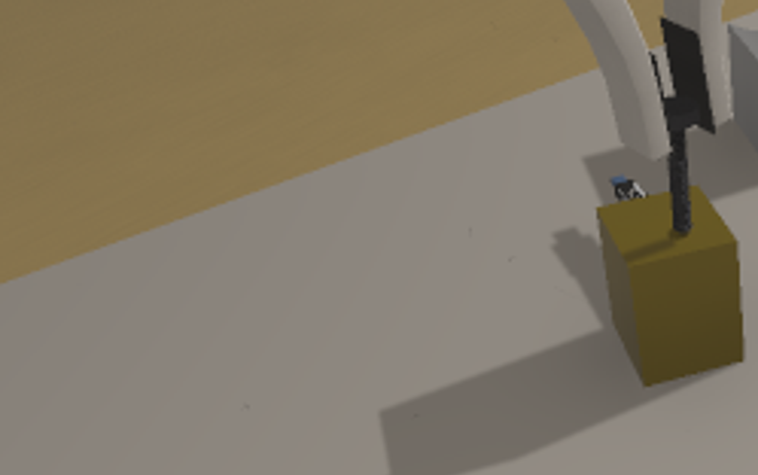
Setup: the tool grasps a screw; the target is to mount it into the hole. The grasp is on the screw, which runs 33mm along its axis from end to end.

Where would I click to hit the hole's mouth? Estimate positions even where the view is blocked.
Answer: (677, 233)

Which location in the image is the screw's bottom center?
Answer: (682, 228)

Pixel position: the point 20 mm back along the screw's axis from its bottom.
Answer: (677, 156)

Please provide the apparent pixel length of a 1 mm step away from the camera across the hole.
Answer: 2.0

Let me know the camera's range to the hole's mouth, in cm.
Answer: 29.9 cm

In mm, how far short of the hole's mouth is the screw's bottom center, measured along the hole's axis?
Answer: 2.8 mm

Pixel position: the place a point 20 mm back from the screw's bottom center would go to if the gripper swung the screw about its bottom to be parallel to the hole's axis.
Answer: (676, 157)

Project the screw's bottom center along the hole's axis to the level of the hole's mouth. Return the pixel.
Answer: (683, 237)

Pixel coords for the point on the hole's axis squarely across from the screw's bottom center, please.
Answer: (676, 224)

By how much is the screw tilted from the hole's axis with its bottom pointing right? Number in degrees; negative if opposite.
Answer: -1

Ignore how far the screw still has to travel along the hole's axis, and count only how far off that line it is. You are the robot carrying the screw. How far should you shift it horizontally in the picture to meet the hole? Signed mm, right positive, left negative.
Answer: -1.5 mm

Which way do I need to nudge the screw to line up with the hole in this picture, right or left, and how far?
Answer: Left, 1.5 mm

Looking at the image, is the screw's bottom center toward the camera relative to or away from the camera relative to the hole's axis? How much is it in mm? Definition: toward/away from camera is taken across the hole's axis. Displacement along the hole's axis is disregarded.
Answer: 2.1 mm toward

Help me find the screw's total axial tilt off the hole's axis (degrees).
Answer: 1
